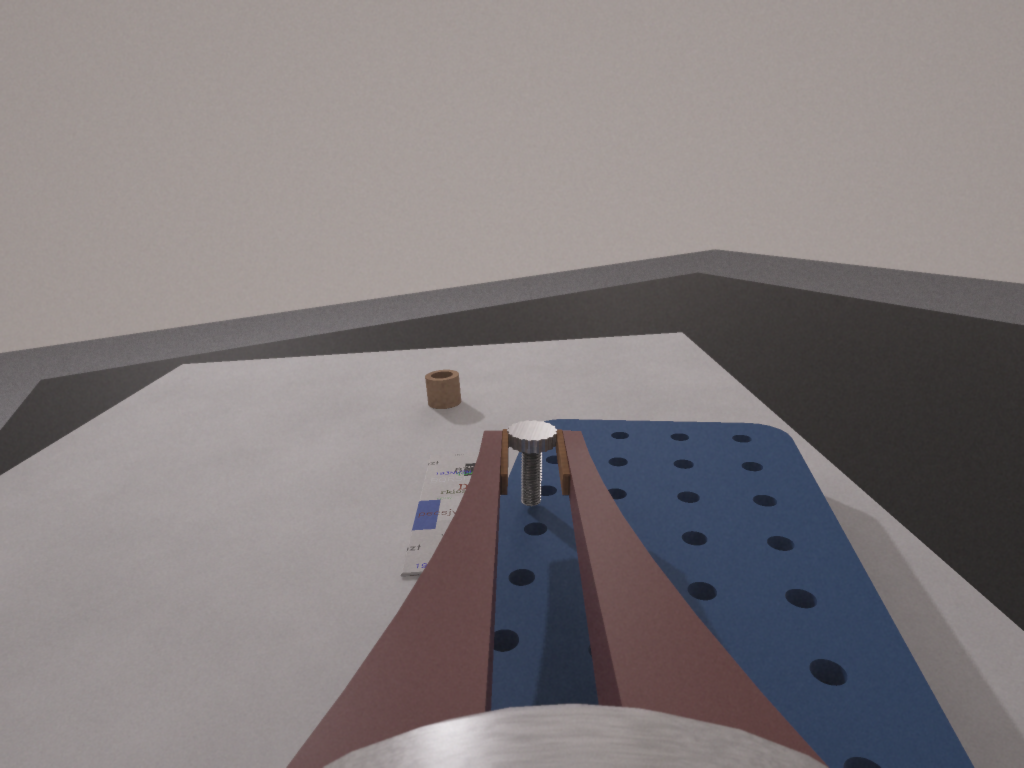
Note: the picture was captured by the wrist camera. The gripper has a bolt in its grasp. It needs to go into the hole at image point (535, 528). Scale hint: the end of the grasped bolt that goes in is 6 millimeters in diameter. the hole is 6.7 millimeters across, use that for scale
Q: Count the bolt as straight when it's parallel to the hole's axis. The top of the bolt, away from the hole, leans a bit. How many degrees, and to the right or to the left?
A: 3.6° to the right
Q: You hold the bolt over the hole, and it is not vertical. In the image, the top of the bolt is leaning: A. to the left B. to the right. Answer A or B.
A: B
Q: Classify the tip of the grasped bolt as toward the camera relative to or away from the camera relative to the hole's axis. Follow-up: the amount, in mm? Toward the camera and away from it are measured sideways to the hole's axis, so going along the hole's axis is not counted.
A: away, 12.4 mm
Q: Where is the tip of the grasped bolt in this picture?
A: [531, 501]
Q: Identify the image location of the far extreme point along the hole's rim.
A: [535, 522]
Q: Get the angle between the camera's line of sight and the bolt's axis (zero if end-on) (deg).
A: 59.7°
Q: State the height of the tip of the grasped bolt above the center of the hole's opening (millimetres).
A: 1.5 mm
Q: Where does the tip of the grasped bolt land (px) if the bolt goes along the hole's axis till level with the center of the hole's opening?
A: [531, 506]
